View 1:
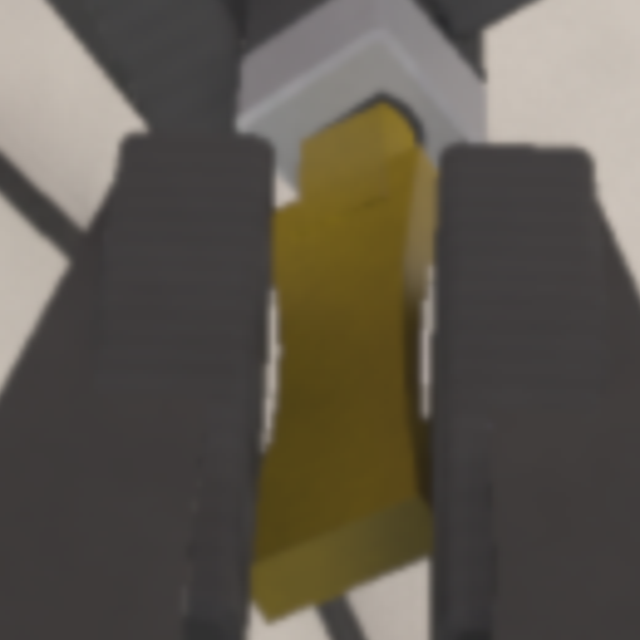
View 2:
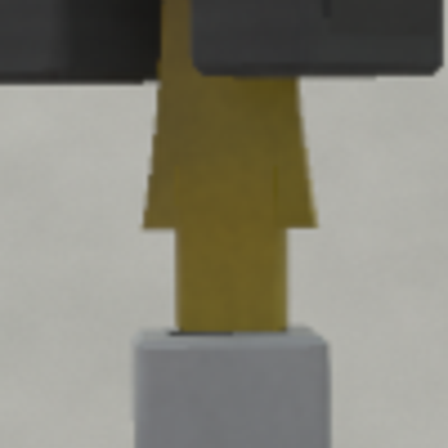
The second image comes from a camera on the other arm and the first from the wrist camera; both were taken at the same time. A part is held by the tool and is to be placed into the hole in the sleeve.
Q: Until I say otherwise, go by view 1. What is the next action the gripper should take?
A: Turn the part 9° anticlockwise, as seen from its rear end. Then slide it straight in.
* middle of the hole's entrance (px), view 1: (362, 143)
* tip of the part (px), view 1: (357, 144)
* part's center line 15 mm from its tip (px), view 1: (350, 340)
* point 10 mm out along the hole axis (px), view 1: (359, 268)
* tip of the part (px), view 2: (232, 329)
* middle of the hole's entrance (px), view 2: (228, 332)
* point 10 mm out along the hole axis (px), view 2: (225, 120)
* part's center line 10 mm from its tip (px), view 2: (229, 117)
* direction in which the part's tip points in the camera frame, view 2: [0.01, 1.00, -0.09]
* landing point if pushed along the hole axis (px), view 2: (232, 332)
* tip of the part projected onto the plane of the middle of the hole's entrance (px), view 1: (357, 143)
